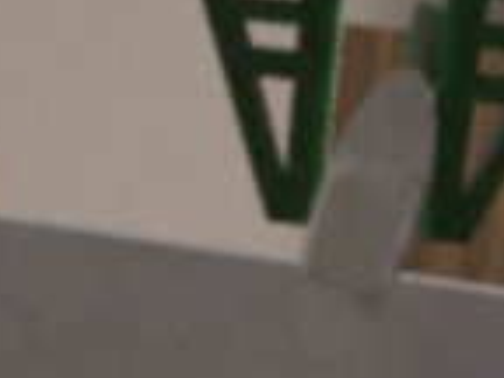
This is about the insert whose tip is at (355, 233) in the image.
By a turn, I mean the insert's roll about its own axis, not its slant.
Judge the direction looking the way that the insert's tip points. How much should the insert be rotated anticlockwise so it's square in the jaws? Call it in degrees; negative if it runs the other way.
-12
